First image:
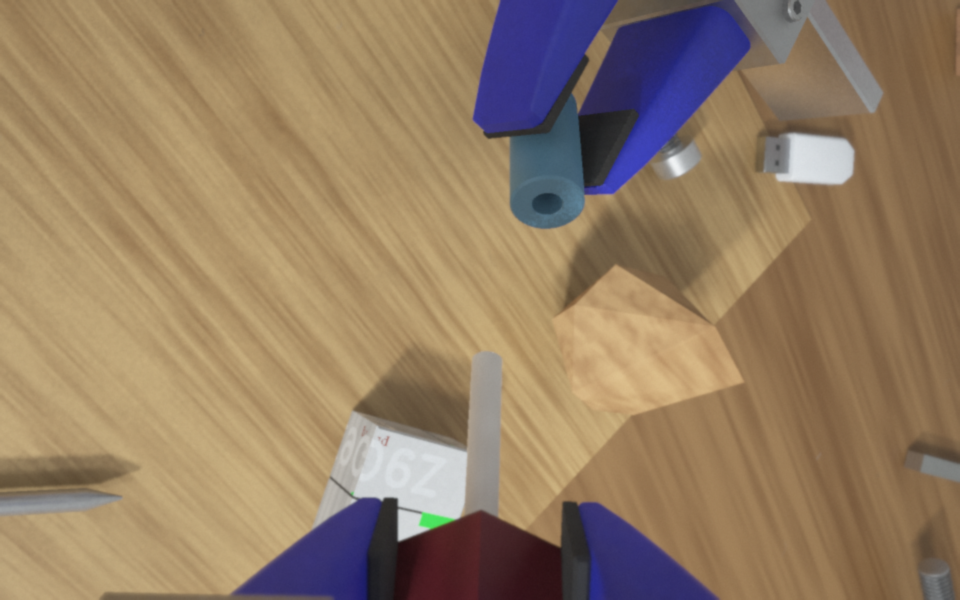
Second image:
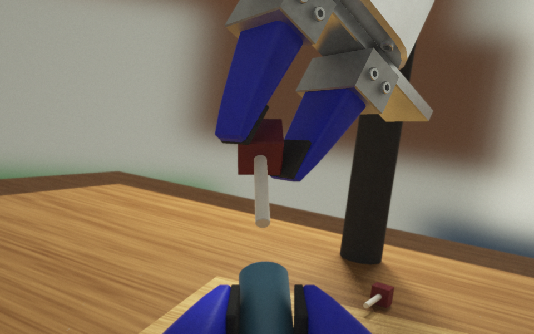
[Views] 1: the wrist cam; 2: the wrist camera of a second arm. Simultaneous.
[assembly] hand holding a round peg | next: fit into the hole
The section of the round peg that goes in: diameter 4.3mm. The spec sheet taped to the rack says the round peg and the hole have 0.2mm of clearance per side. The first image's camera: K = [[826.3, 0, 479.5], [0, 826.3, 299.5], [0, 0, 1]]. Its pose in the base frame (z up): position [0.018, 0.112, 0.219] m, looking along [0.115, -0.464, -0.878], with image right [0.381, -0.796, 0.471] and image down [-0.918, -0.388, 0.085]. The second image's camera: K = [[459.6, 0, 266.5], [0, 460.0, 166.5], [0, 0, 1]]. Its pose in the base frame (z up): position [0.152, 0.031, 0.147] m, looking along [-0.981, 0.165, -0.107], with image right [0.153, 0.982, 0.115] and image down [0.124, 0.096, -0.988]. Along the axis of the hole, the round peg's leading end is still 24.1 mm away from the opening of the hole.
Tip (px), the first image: (487, 358)
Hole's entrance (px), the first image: (547, 204)
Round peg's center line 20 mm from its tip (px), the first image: (482, 488)
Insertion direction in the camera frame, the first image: [0.02, -0.78, 0.62]
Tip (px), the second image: (262, 223)
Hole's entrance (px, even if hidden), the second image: (263, 274)
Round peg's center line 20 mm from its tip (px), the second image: (260, 175)
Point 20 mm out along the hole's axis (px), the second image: (259, 209)
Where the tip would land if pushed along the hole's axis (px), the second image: (267, 299)
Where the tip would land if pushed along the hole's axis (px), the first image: (489, 234)
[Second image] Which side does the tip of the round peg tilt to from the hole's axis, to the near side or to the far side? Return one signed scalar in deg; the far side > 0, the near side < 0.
-1
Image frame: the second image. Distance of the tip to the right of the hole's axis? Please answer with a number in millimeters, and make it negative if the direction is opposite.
0.6
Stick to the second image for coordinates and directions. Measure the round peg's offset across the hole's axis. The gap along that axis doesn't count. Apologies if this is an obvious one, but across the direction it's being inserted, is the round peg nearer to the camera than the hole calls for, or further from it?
further
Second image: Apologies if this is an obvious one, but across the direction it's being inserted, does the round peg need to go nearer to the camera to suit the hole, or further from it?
nearer
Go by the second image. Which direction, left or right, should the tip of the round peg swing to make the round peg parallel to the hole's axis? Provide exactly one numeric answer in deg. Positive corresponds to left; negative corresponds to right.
-1
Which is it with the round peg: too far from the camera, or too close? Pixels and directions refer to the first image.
Too far from the camera, 6.4 mm.
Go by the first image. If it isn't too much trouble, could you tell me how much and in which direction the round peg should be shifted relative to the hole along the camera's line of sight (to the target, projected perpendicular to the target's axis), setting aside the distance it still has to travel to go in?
6.4 mm toward the camera
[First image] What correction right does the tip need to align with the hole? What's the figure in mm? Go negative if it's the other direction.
9.1
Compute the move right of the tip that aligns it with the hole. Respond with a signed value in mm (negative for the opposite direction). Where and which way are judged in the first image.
9.1
